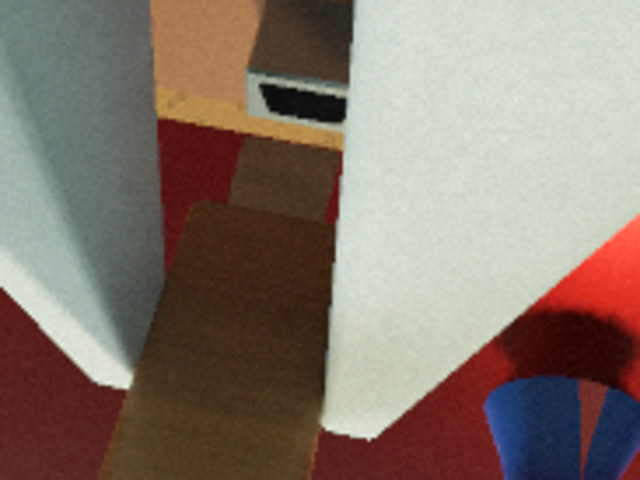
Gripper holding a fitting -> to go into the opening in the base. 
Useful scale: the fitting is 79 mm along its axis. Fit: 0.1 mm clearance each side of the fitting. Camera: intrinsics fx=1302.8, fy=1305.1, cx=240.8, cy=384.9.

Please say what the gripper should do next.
It's lined up and straight, so guide it straight in.
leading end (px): (292, 156)
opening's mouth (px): (305, 105)
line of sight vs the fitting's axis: 54°
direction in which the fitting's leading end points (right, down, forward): [0.23, -0.87, 0.43]
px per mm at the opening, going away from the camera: 6.7
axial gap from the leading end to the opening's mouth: 6 mm
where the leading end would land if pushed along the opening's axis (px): (305, 105)
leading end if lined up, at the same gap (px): (292, 156)
